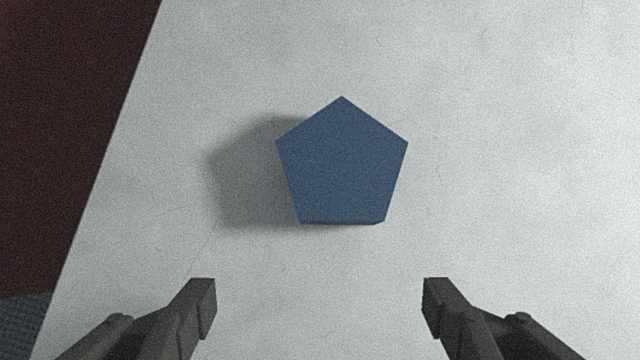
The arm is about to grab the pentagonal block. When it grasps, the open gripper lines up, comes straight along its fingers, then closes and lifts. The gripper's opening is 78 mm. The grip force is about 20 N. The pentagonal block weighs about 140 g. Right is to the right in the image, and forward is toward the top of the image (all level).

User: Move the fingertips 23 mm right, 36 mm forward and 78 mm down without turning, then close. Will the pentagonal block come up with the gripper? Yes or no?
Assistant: Yes

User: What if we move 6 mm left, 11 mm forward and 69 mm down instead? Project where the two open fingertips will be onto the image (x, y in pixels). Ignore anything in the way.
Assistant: (240, 259) and (378, 258)

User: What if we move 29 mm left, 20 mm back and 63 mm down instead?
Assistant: (192, 317) and (338, 317)

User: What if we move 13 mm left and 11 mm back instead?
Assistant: (180, 324) and (388, 323)

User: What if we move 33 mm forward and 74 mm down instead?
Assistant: (253, 220) and (385, 220)
